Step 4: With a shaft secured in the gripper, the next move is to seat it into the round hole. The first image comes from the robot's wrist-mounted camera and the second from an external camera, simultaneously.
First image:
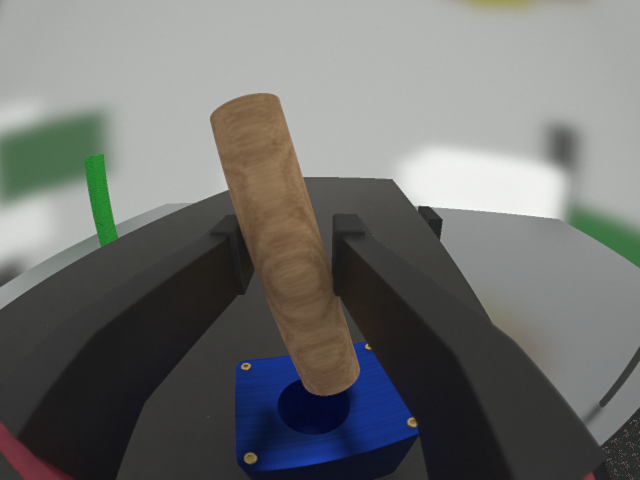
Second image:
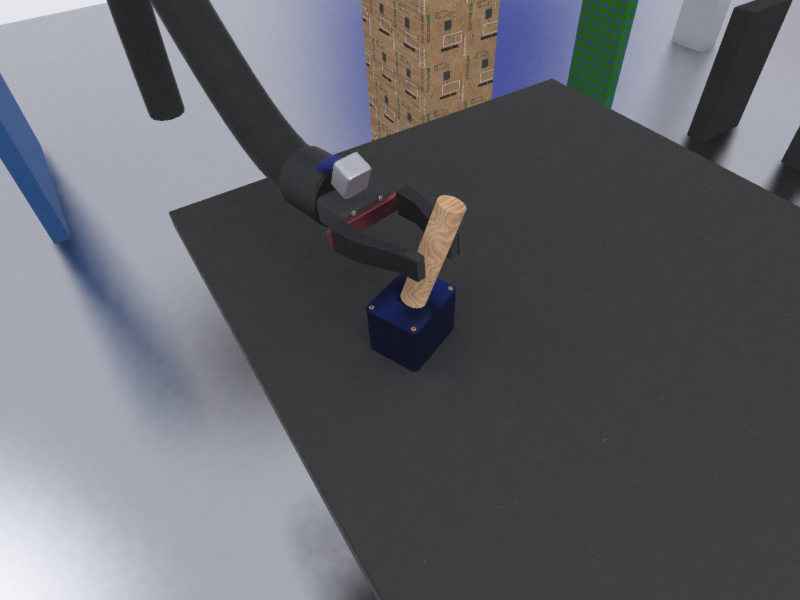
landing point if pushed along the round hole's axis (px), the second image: (413, 304)
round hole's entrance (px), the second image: (411, 295)
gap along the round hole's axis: 8 mm
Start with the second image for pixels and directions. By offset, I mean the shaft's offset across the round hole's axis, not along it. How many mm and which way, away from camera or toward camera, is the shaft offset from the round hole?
13 mm toward the camera.
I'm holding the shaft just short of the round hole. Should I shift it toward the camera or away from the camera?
I should shift it away from the camera.
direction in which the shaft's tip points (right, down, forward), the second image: [-0.27, 0.71, 0.65]
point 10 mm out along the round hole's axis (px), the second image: (411, 287)
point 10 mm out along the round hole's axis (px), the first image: (312, 391)
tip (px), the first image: (331, 374)
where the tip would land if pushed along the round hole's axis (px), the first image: (330, 385)
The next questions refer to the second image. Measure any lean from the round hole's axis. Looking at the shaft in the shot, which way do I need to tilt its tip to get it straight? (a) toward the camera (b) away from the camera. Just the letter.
b
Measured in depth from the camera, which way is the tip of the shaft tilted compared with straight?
Toward the camera
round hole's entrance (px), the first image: (313, 403)
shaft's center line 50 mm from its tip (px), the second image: (429, 259)
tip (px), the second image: (413, 298)
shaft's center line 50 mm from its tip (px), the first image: (294, 271)
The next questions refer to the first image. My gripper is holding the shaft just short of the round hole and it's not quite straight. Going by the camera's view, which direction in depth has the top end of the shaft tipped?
Away from the camera
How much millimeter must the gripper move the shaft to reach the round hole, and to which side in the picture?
8 mm to the left
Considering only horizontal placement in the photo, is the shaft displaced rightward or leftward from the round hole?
It's displaced rightward.
